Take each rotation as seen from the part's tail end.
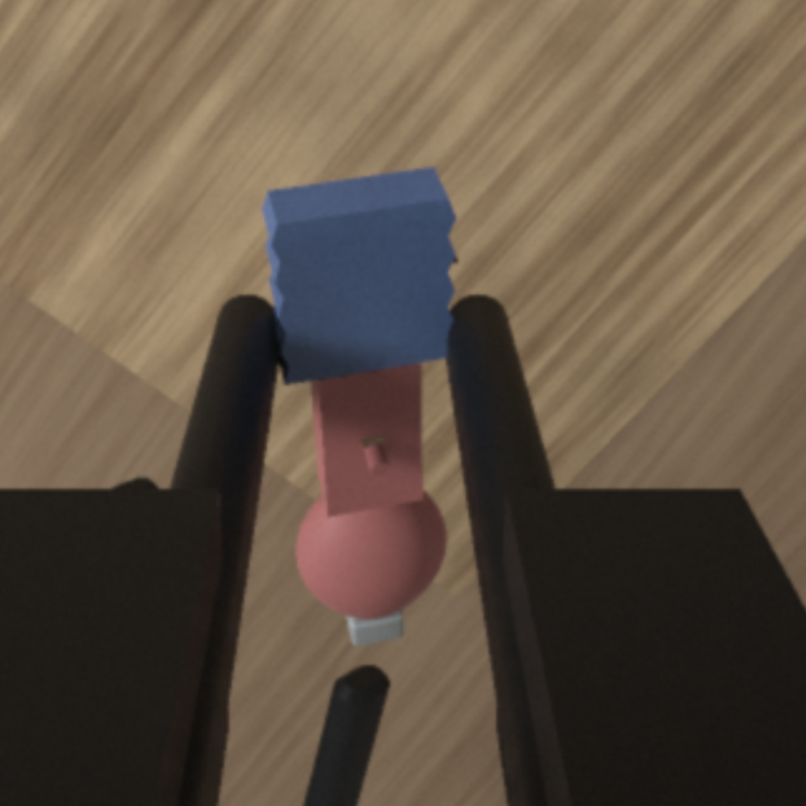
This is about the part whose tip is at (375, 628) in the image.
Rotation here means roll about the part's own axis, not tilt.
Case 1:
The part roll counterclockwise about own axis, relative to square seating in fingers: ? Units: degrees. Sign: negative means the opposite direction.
12
